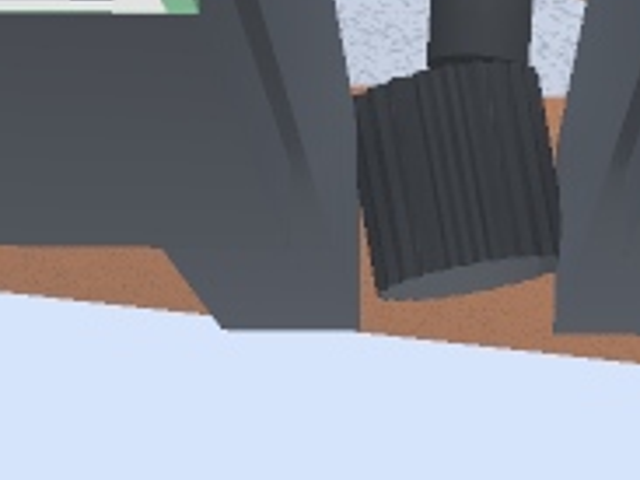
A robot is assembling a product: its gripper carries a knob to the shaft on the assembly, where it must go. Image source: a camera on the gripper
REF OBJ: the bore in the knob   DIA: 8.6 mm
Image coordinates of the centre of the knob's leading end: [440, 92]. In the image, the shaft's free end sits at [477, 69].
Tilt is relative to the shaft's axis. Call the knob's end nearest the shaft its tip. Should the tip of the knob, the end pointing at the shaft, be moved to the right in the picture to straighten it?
Yes
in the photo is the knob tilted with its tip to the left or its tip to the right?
left
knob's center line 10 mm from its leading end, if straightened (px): [432, 216]
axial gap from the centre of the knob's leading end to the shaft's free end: 2 mm
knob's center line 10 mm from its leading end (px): [462, 215]
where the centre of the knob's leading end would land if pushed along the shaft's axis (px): [442, 66]
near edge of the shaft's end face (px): [478, 54]
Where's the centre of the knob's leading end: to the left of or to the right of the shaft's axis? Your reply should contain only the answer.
left
